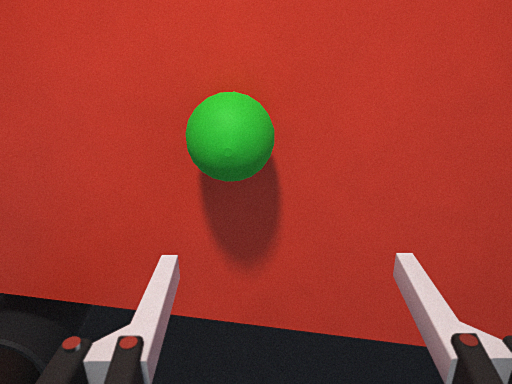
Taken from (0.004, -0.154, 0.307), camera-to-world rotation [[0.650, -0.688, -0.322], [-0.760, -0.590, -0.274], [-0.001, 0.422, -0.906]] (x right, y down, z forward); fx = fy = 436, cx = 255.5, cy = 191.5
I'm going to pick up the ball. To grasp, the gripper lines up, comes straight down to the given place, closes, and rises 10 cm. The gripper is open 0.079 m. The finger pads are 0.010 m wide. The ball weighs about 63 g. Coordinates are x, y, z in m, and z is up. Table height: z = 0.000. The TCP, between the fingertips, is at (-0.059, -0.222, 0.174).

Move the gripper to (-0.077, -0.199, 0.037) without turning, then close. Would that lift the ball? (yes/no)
yes

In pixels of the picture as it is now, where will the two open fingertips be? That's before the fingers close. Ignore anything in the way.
(168, 144) and (289, 143)

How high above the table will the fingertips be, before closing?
0.037 m

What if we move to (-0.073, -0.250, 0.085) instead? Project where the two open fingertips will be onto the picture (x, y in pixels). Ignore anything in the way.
(227, 219) and (364, 218)

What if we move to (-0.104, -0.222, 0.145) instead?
(131, 292) and (303, 290)

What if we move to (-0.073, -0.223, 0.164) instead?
(164, 277) and (362, 275)

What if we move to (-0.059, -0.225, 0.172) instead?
(187, 268) and (399, 267)
